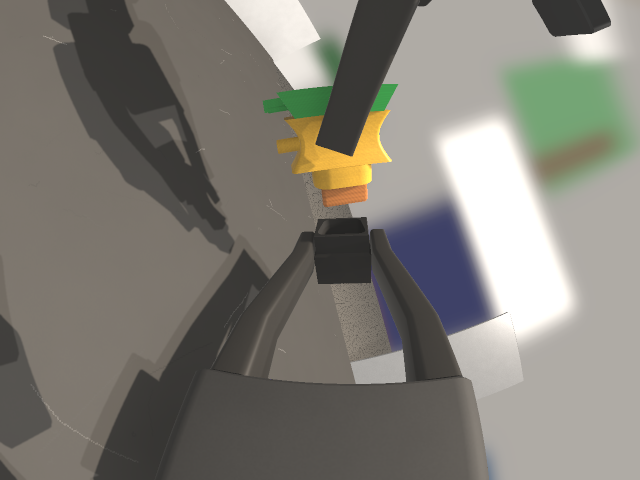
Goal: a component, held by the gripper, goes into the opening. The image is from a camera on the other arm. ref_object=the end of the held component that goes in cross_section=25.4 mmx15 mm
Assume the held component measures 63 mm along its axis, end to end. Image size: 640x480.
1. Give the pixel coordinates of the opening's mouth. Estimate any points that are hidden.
(341, 226)
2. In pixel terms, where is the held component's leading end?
(343, 199)
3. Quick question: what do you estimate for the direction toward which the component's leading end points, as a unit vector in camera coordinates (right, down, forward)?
[0.11, 0.83, 0.54]
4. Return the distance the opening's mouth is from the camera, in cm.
15.5 cm
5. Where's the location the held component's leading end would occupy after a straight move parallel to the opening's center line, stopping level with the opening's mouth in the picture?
(345, 227)
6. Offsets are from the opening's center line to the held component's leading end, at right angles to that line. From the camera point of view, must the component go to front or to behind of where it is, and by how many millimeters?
To behind, 2.2 mm
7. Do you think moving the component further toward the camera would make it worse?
Yes
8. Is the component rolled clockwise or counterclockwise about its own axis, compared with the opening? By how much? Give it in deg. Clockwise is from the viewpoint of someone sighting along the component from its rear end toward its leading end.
counterclockwise, 14°
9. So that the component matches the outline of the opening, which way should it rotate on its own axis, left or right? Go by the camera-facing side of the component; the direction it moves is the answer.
left
